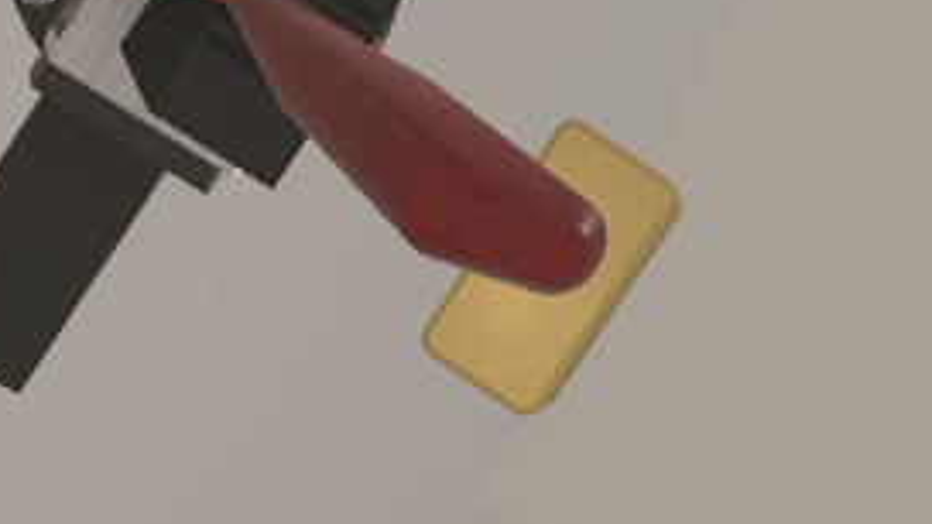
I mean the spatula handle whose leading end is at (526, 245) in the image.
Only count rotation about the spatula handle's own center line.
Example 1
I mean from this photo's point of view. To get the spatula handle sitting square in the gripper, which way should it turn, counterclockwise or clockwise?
clockwise

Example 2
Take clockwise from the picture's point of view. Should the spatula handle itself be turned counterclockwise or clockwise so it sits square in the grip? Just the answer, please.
clockwise
